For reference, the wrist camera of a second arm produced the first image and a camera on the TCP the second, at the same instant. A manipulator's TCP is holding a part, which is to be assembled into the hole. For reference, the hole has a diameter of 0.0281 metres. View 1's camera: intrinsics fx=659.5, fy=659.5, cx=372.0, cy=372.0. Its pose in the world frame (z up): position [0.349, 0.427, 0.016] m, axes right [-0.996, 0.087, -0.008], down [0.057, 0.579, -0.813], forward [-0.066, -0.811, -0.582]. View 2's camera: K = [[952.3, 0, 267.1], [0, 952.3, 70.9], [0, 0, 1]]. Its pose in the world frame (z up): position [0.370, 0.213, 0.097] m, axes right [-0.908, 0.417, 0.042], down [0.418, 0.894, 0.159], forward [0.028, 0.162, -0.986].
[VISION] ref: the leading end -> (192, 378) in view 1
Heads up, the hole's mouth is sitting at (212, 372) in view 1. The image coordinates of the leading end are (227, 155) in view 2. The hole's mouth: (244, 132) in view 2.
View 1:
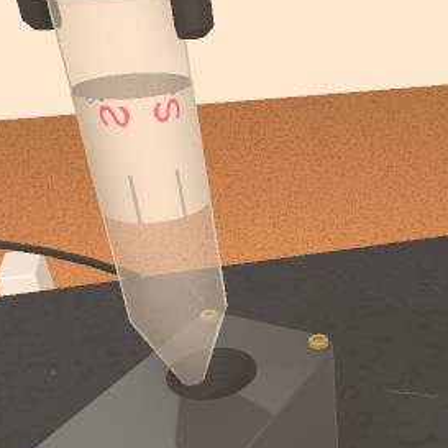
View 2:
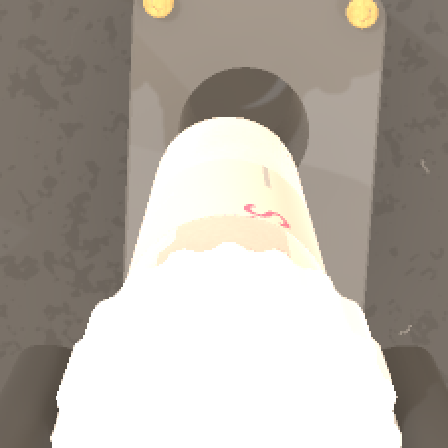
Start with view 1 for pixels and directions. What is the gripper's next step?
Shift the part 6.0 mm right and 1.7 mm to the far side. Then guide it straight in.
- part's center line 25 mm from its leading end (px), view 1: (178, 308)
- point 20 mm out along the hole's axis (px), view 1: (201, 317)
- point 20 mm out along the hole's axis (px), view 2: (246, 154)
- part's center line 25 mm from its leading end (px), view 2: (227, 187)
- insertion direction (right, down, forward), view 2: [-0.04, -0.16, 0.99]
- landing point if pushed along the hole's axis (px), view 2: (227, 155)
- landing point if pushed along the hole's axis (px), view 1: (192, 379)
